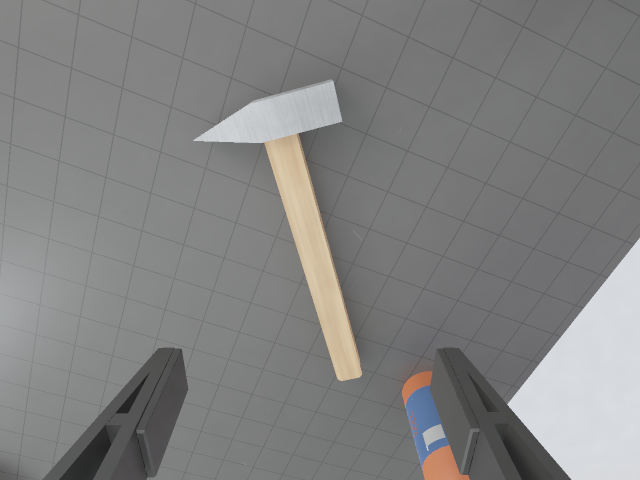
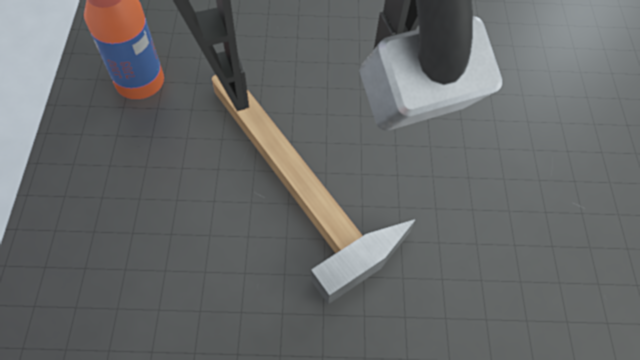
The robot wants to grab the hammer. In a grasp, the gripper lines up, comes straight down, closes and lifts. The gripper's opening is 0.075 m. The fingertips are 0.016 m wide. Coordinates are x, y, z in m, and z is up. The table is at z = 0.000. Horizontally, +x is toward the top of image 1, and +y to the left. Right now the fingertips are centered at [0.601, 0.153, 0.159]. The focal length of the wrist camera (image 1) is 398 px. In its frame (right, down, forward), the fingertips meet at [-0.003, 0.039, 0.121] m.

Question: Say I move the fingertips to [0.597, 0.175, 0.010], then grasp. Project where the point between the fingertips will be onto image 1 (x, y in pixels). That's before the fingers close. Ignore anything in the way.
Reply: [276, 211]

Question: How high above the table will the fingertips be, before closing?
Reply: 0.010 m

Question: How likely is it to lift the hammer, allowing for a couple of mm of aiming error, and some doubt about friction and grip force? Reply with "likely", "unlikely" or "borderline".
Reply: likely
